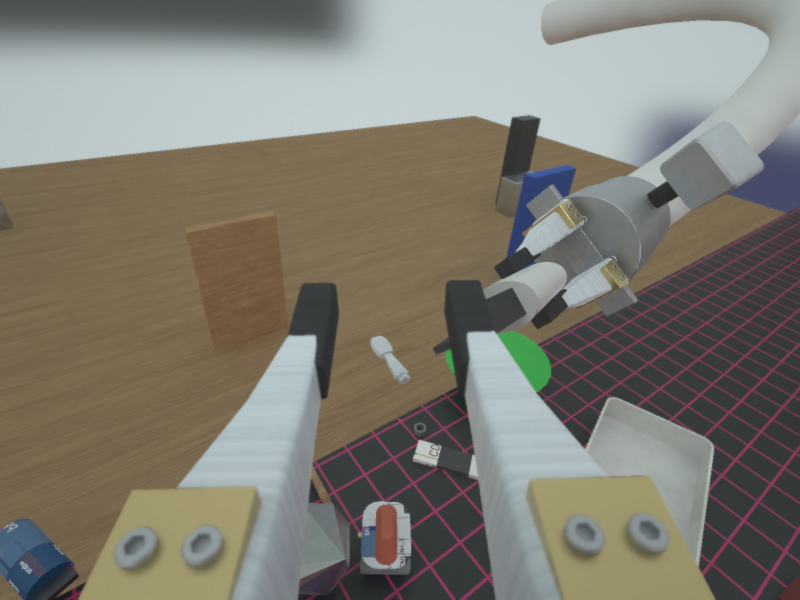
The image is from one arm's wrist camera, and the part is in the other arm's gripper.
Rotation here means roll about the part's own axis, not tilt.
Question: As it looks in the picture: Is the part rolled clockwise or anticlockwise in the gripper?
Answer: Clockwise
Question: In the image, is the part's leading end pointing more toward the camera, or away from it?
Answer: Toward
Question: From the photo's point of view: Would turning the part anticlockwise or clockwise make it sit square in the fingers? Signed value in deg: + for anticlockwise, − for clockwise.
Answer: 7
